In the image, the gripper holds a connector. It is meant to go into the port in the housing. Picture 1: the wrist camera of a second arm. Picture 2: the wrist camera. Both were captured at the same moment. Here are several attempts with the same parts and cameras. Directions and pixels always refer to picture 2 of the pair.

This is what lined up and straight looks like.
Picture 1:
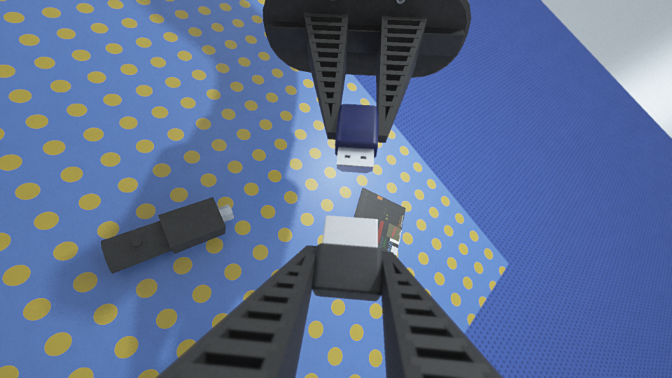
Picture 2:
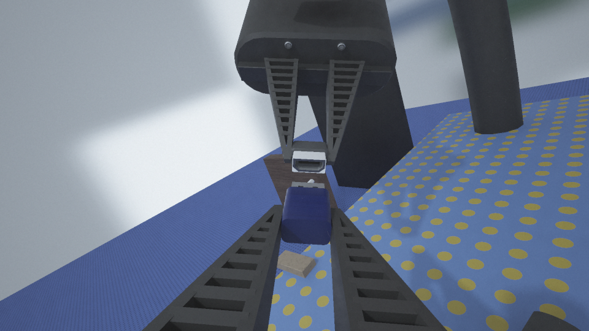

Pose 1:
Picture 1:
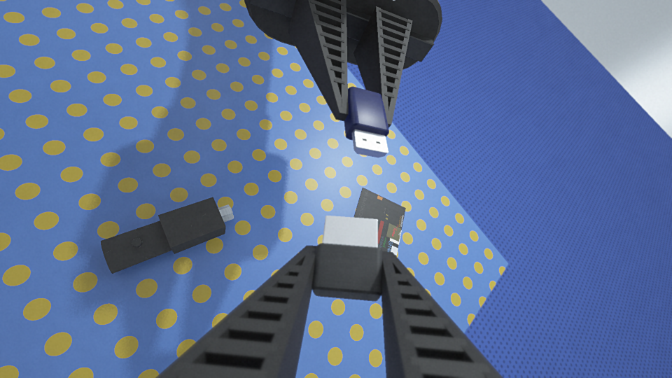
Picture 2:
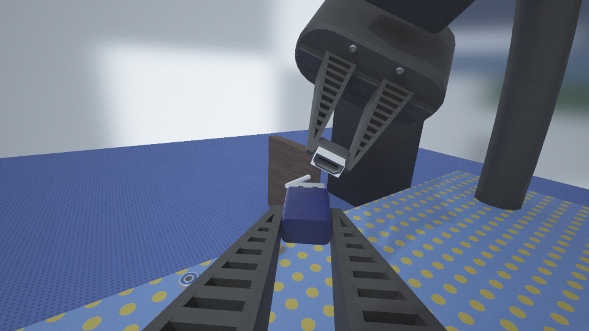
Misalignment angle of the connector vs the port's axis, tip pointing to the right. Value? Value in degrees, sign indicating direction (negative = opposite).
-9.1
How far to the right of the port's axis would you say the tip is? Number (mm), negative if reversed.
-6
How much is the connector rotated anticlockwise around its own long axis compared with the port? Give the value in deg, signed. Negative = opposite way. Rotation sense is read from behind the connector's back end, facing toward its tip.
22.0
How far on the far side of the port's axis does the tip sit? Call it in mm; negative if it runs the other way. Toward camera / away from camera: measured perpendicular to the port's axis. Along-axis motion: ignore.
-1

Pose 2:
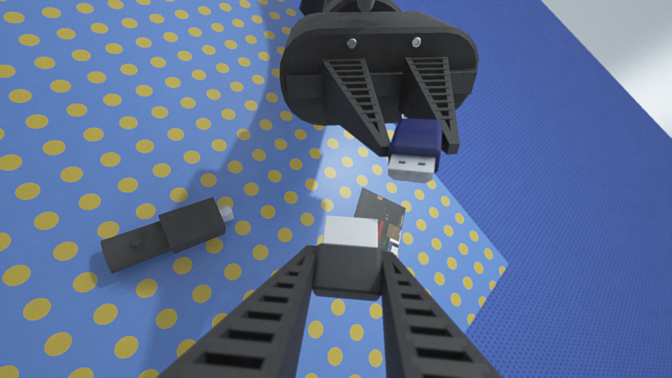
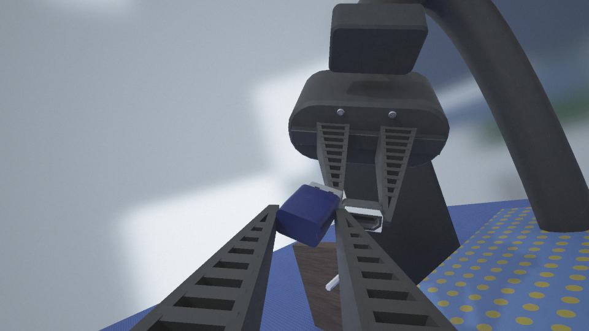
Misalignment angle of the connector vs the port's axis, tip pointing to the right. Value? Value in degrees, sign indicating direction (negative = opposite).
14.0
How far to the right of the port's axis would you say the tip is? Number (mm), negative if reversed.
-16
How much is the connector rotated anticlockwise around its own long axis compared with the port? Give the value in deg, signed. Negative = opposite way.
-9.1
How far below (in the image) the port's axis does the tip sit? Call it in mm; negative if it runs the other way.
-16

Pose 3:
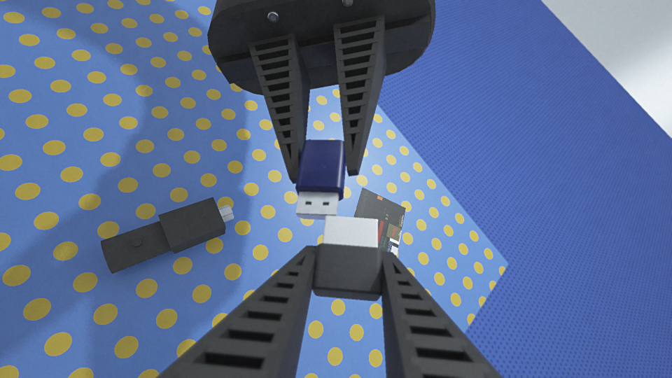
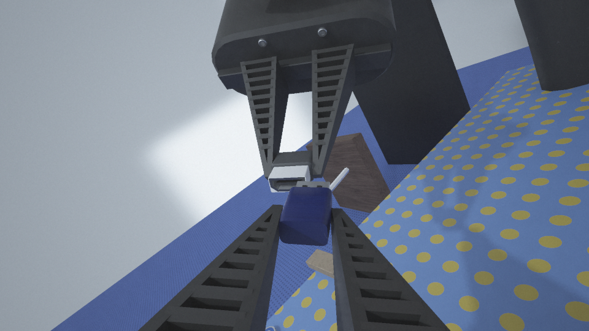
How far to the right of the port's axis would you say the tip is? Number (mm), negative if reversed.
11
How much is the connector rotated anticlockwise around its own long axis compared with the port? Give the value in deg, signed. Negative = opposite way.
-4.0
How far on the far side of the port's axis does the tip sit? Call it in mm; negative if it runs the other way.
-4
